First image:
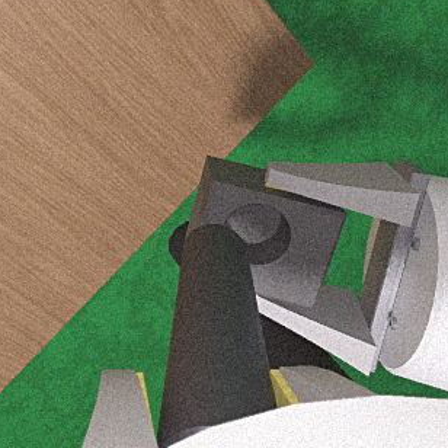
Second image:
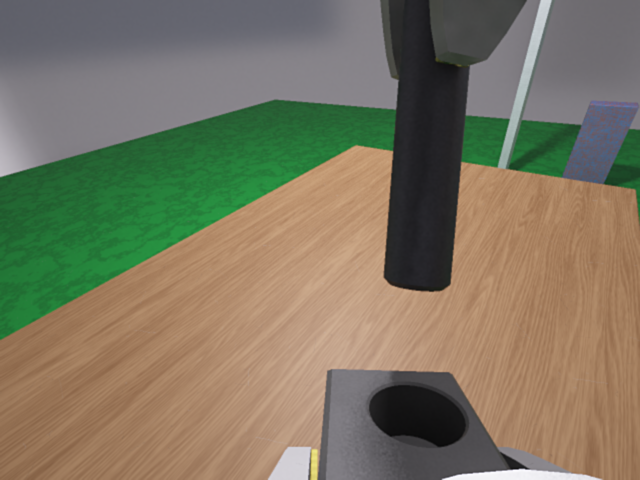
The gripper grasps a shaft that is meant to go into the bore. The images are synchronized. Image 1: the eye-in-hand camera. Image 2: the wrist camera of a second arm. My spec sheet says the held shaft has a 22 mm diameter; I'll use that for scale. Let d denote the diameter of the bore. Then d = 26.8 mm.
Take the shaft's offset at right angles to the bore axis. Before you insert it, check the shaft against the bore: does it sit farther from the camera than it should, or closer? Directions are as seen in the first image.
Closer

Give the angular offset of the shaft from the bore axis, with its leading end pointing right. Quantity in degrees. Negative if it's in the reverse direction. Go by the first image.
3

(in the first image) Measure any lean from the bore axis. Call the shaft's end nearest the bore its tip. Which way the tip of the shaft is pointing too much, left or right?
It points too much to the right.

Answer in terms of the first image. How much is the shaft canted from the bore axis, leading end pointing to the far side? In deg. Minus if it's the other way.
6

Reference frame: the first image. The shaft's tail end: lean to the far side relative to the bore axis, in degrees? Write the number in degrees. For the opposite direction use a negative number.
-6
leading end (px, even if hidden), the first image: [214, 251]
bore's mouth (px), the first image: [257, 236]
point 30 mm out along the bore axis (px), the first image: [271, 275]
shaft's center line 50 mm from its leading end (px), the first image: [216, 333]
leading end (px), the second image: [415, 285]
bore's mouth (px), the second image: [415, 409]
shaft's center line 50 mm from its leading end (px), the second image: [427, 137]
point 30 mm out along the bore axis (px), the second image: [419, 310]
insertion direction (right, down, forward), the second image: [0.01, 0.99, 0.14]
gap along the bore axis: 31 mm
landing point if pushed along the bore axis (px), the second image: [412, 370]
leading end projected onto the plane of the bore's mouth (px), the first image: [208, 214]

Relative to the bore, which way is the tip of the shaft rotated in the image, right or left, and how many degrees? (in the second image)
Left, 3 degrees

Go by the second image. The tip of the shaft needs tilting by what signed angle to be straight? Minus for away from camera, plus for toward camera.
-6°

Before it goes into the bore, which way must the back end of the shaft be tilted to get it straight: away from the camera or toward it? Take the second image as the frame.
The back end must be tilted 6° toward the camera.
